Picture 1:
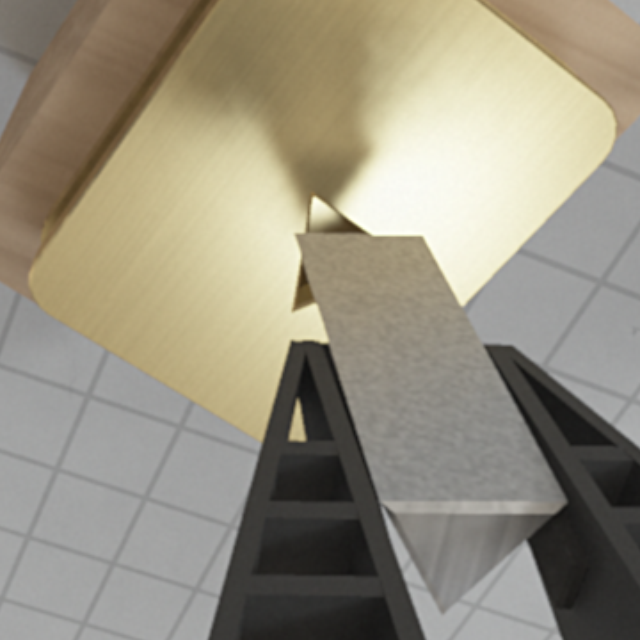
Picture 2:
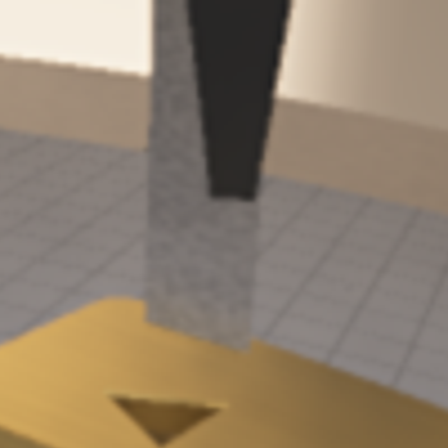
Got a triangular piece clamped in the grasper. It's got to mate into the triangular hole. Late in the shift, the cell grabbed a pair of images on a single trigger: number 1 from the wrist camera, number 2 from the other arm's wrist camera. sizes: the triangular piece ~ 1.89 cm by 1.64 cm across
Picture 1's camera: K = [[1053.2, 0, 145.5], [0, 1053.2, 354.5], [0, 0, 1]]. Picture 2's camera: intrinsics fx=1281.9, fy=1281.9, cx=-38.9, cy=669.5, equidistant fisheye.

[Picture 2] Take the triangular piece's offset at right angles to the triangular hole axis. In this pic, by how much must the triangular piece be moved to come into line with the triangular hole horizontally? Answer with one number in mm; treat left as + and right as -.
+6.2 mm
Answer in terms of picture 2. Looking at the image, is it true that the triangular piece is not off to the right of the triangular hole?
No
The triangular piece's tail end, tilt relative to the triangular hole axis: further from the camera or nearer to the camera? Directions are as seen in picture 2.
nearer
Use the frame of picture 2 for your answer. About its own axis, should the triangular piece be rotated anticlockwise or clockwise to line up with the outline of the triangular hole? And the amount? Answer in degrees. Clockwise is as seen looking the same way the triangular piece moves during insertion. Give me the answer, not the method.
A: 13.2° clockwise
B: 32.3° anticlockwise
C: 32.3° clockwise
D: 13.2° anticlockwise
C
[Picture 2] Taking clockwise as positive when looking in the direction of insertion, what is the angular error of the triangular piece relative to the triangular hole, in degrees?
-32.3°
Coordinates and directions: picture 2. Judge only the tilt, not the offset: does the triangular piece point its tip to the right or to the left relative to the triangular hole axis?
right
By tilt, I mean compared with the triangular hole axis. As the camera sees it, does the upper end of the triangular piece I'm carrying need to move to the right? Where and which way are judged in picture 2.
Yes
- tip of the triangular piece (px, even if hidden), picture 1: [352, 264]
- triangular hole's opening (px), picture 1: [339, 257]
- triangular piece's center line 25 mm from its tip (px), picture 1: [390, 360]
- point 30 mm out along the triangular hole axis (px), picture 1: [365, 351]
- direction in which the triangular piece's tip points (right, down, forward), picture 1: [-0.03, -0.56, 0.83]
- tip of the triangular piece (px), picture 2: [212, 329]
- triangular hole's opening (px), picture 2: [164, 413]
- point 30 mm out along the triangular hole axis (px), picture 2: [181, 242]
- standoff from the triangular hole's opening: 15.6 mm
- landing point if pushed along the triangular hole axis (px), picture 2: [201, 414]
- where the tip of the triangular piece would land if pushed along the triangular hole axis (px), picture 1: [339, 221]
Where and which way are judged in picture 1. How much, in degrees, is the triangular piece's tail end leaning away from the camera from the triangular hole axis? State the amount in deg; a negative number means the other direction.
+4.4
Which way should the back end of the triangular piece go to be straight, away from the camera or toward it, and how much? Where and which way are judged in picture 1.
Toward the camera, 4.4 degrees.
